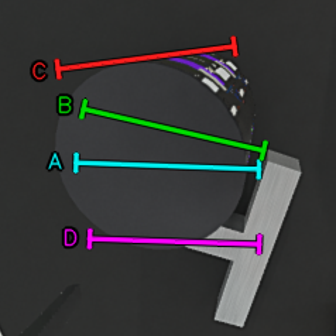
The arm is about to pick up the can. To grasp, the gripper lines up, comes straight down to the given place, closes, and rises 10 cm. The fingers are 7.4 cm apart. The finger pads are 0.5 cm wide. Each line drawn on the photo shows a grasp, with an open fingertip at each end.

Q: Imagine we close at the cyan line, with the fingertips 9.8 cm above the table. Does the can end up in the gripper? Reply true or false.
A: true
